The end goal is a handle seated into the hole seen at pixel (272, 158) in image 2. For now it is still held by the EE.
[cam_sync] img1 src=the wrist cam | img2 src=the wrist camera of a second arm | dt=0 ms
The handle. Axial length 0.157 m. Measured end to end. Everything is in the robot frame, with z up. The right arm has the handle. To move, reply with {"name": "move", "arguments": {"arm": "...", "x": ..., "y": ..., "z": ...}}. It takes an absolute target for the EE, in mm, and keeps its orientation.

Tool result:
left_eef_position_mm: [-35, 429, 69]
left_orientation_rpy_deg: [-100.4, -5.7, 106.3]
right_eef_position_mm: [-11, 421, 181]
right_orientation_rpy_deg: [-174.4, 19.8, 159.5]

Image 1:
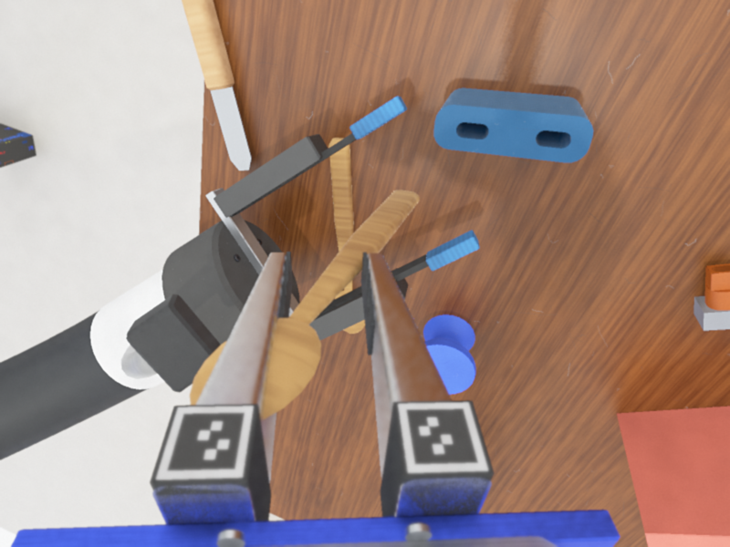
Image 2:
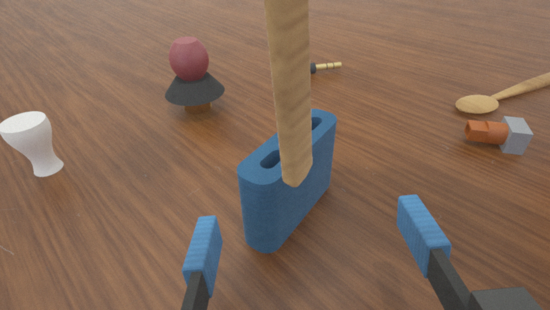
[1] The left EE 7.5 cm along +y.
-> {"name": "move", "arguments": {"arm": "left", "x": -35, "y": 504, "z": 69}}
